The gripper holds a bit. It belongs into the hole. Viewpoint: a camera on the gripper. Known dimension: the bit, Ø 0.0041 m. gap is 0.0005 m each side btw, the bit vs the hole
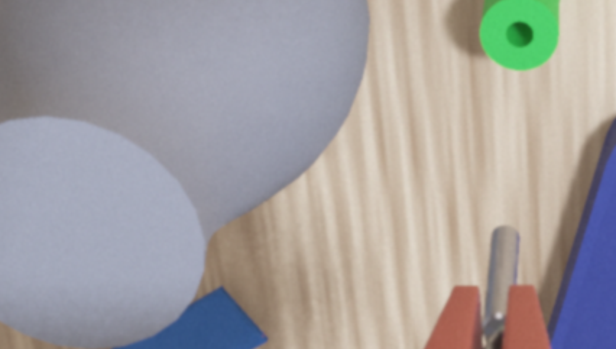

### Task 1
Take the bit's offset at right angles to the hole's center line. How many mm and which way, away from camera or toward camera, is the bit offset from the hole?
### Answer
1.9 mm away from the camera.
